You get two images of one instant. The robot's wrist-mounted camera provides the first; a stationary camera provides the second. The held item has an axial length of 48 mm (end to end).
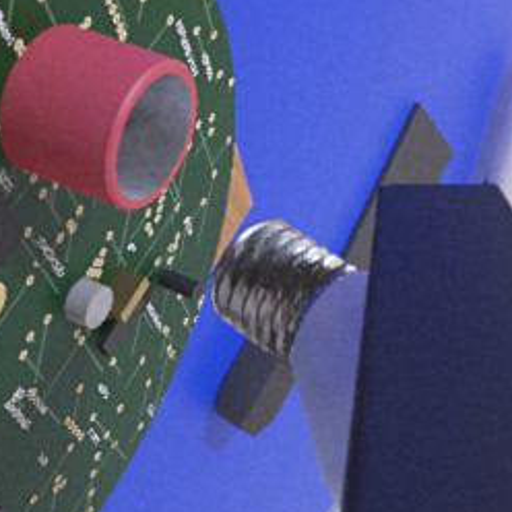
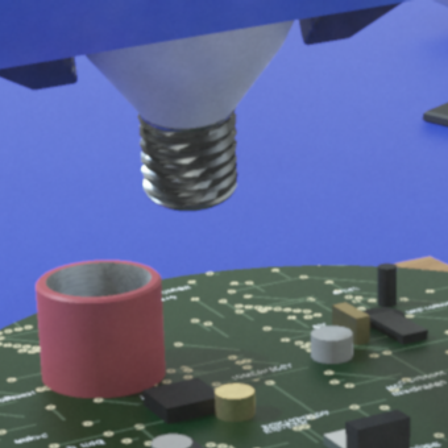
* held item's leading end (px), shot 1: (249, 267)
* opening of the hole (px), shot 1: (155, 137)
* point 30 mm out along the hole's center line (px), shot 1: (391, 224)
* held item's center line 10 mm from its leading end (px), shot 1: (309, 308)
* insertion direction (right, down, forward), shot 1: [-0.89, -0.32, 0.31]
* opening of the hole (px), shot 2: (98, 279)
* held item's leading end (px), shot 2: (190, 187)
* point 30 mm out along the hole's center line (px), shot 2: (86, 77)
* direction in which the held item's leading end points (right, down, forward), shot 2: [0.07, 0.80, 0.60]
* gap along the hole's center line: 13.2 mm
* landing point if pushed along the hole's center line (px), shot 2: (193, 273)
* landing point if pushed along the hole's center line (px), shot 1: (157, 230)
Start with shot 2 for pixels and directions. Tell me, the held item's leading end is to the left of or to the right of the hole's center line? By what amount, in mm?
14.0 mm right
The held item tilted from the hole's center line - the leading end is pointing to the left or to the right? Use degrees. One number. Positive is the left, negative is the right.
-1.1
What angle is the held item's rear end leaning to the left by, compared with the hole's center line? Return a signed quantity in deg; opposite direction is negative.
1.1
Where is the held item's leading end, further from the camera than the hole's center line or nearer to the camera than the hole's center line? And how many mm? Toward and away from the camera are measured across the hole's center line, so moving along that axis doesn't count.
0.5 mm further
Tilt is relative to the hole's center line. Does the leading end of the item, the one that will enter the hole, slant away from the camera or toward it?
away
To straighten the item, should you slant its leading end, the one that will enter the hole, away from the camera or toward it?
toward
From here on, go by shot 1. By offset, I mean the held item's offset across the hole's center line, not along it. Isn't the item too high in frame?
No
